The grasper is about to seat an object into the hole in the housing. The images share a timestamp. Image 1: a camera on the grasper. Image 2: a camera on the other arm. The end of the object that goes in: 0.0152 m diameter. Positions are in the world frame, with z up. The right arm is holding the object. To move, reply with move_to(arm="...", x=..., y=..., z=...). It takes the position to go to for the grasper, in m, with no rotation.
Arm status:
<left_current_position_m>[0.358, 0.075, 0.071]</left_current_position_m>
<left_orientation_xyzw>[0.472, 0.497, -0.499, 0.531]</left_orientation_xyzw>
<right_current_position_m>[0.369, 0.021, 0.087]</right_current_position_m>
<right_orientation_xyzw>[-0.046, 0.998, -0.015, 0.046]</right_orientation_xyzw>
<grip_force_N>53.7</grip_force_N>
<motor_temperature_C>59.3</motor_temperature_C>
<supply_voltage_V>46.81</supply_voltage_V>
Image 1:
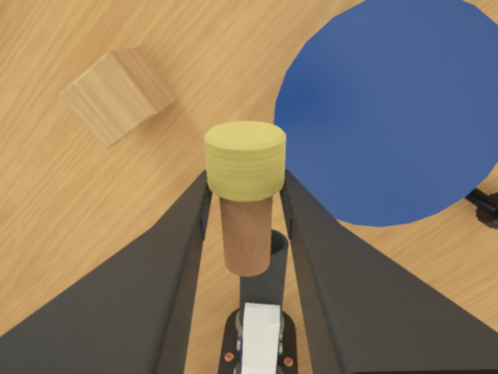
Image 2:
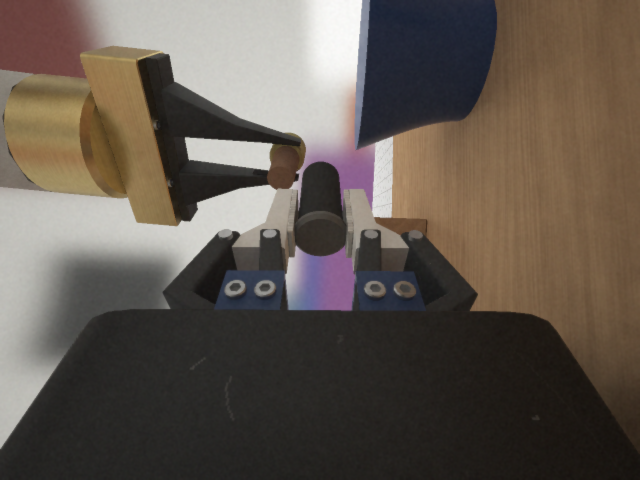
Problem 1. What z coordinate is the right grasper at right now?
0.087 m

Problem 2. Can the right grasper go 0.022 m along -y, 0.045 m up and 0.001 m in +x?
move_to(arm="right", x=0.370, y=-0.001, z=0.132)
